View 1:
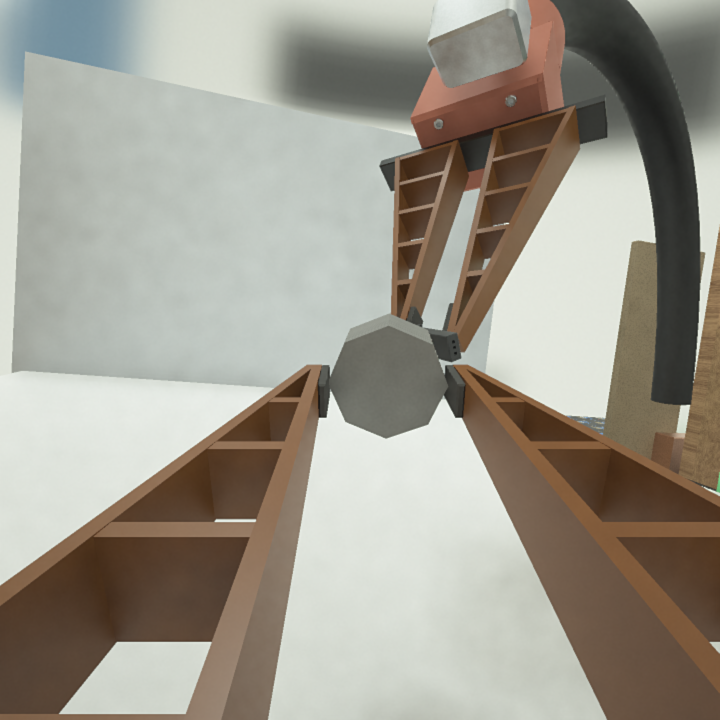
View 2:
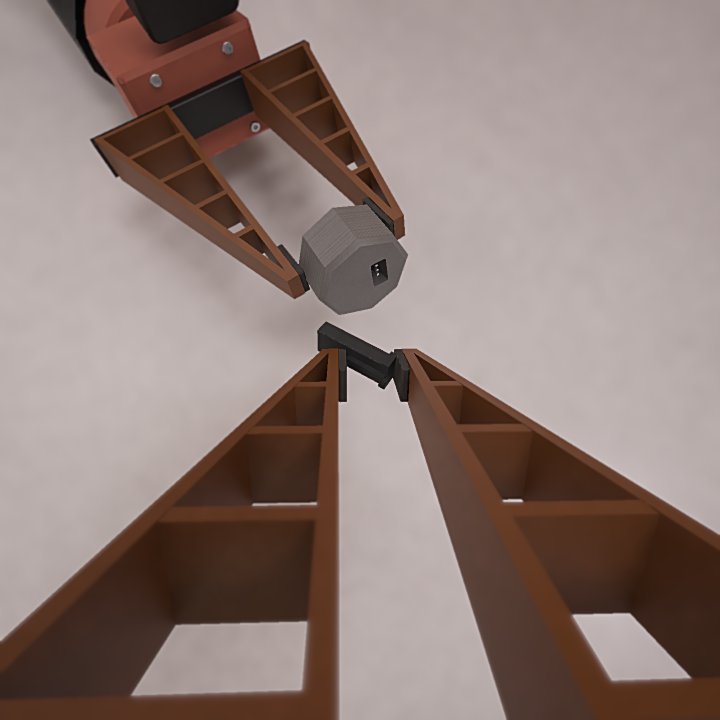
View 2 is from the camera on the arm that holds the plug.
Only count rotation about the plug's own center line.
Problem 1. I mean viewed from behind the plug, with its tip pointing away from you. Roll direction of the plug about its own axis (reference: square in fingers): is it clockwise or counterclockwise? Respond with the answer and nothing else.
clockwise
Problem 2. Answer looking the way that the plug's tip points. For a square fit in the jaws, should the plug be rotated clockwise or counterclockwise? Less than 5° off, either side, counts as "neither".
neither
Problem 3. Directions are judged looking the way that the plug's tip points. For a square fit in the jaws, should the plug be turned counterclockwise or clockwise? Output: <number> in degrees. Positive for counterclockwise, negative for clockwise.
+3
